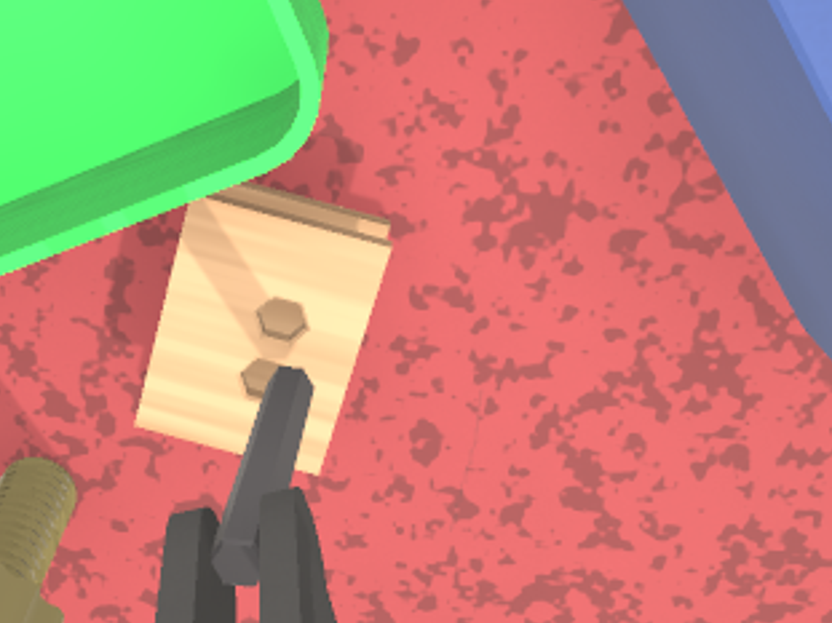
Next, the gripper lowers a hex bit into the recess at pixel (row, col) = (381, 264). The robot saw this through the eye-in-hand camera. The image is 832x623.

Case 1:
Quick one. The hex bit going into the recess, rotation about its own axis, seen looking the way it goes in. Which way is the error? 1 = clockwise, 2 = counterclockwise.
2

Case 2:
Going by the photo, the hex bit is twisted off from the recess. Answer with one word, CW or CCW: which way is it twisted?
CCW

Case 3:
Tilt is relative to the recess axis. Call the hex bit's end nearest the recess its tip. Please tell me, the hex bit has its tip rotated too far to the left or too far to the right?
Too far to the right.

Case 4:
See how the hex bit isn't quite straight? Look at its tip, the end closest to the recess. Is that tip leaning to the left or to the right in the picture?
Right

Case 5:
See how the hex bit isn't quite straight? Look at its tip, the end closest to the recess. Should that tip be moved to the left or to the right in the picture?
Left

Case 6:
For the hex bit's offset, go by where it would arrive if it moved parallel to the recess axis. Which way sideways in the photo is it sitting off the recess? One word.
right

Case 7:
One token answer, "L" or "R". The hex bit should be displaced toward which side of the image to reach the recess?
L

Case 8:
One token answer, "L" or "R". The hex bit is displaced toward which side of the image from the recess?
R

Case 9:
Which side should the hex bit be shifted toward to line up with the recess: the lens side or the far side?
the far side

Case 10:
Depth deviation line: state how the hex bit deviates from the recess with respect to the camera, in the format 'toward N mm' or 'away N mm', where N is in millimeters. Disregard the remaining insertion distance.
toward 3 mm

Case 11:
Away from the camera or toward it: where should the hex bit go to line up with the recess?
Away from it
